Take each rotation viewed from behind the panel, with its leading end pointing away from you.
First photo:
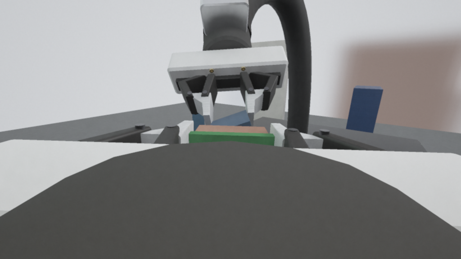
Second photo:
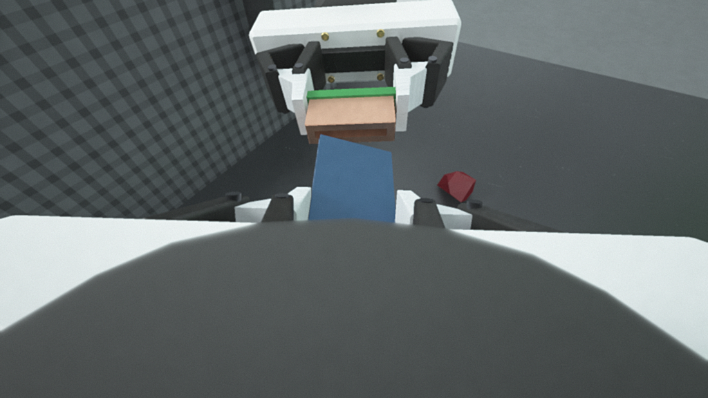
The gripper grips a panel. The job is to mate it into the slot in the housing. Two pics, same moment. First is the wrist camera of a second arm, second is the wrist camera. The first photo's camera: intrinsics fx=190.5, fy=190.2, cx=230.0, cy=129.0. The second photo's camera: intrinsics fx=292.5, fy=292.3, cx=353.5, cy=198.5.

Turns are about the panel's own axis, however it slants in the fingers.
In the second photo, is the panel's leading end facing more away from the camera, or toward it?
away
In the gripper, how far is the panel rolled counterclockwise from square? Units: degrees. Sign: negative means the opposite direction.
-16.2
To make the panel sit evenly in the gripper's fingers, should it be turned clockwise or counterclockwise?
counterclockwise
